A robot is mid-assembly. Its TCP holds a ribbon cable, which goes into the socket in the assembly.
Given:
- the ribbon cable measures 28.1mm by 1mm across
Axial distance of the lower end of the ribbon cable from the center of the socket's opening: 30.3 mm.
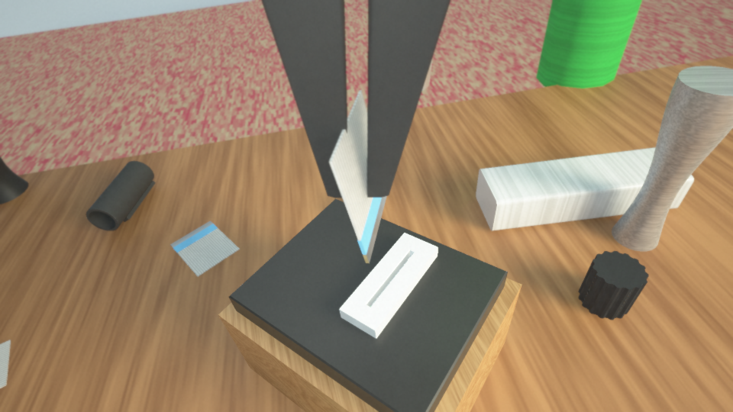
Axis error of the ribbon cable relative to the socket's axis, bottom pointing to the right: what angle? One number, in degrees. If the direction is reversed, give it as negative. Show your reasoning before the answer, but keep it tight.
Bottom at x=377, y=225
30 mm back along its center line: x=353, y=145
If it were straight, that would be at x=369, y=139
The difference has a component of 16.3 px to the left
At about 4.02 px/mm, that's 16.3 / 4.02 = 4.1 mm
Its top leans asin(4.1 / 30) = 8° that way, so its bottom points to the right
Answer: +8

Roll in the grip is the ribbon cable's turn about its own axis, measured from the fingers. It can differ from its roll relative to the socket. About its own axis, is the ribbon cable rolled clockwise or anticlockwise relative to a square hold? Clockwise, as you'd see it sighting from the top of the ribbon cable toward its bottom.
Clockwise

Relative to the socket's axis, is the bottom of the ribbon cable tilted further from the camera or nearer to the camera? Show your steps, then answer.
Bottom at x=377, y=225
30 mm back along its center line: x=353, y=145
If it were straight, that would be at x=369, y=139
The difference has a component of 3.4 px nearer to the camera
At about 2.22 px/mm, that's 3.4 / 2.22 = 1.5 mm
Its top leans asin(1.5 / 30) = 3° that way, so its bottom points further from the camera
Answer: Further

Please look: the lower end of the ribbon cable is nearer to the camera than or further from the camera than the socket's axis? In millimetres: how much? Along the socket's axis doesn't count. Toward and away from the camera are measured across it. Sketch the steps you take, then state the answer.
Bottom at x=377, y=225, socket at x=391, y=276
Gap along the axis ≈ 30.3 mm
Pushed straight in, it lands at x=383, y=286
Its miss has a component of 9.0 px nearer to the camera
Scale that way ≈ 2.27 px/mm
Offset = 9.0 / 2.27 = 4.0 mm
Answer: Nearer, 4.0 mm

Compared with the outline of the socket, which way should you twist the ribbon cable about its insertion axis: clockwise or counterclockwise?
Twist it clockwise.

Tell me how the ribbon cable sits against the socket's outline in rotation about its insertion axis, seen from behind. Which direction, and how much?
Counterclockwise, 22 degrees
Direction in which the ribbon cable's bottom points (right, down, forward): [0.22, 0.68, 0.70]
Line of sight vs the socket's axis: 38°
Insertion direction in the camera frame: [0.09, 0.73, 0.68]
